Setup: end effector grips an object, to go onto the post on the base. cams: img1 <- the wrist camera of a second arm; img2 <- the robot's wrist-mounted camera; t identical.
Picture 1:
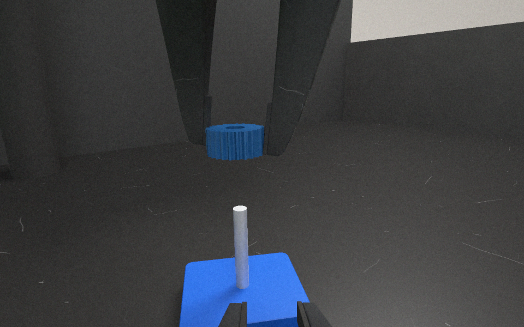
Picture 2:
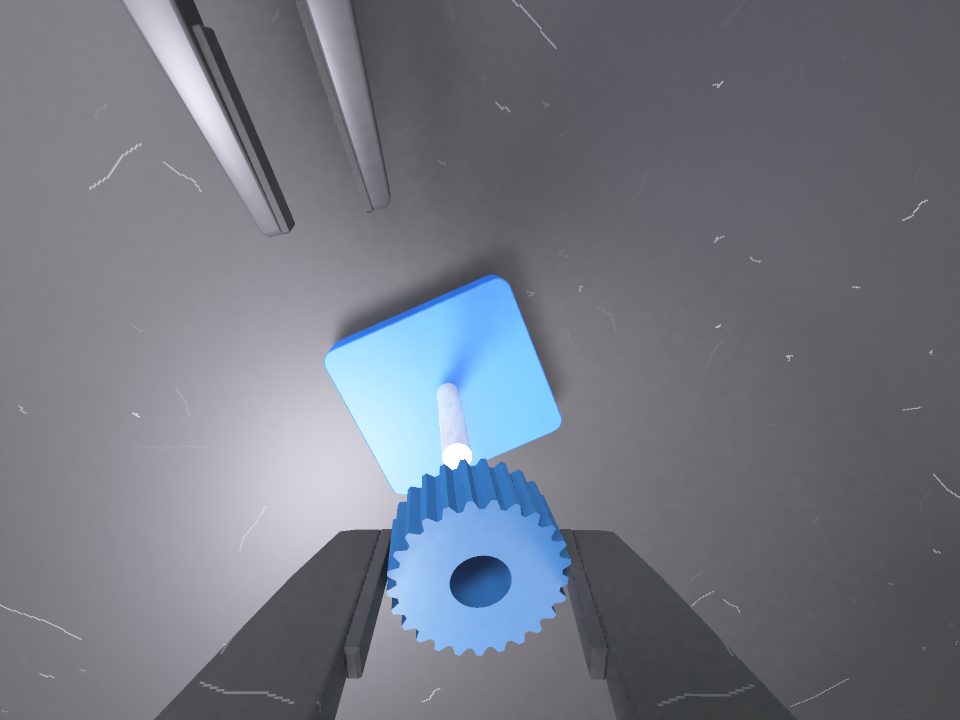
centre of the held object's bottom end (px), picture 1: (236, 153)
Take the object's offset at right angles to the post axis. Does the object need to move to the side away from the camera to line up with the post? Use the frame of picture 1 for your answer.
Yes
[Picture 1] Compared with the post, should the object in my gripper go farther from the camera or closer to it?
It should go farther from the camera.
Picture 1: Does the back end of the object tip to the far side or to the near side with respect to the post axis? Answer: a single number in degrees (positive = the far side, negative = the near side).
0.1
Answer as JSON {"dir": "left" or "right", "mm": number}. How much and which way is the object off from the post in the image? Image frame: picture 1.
{"dir": "left", "mm": 0.9}
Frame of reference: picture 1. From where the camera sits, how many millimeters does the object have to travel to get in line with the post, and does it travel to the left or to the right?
0.9 mm, to the right
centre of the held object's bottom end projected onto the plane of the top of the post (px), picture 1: (238, 208)
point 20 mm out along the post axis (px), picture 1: (238, 171)
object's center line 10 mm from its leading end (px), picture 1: (235, 133)
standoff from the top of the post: 29.5 mm
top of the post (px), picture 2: (457, 457)
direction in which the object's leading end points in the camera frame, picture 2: [-0.10, -0.28, 0.96]
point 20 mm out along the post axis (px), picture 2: (464, 504)
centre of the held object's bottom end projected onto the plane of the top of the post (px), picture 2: (459, 453)
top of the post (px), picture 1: (239, 208)
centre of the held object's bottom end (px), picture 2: (472, 530)
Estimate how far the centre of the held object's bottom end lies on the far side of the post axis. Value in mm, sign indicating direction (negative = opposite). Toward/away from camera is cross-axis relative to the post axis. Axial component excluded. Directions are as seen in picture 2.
-0.8
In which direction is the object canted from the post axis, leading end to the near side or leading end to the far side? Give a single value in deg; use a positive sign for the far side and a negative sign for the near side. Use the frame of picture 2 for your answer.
0.0
